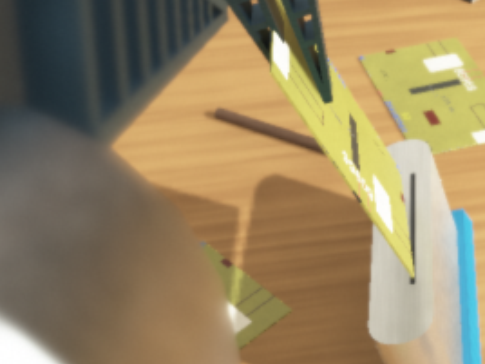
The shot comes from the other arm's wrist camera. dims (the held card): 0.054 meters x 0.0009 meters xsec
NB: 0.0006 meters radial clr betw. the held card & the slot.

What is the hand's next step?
Swing the held card's rear end 10.1° to the right, pivoting on its leading end. Turn it 5.8° clockwise, as seen from its rear end. Shift the held card 0.2 cm to the right and 0.5 cm further from the camera. Then guide it straight in.
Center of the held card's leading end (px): (406, 221)
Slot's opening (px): (412, 225)
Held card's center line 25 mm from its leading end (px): (372, 169)
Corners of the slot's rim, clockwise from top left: (410, 174), (415, 173), (415, 282), (409, 284)
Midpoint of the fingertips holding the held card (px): (317, 97)
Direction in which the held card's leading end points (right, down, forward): [0.45, 0.66, 0.60]
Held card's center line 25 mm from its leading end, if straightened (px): (385, 165)
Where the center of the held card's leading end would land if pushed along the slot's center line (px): (411, 236)
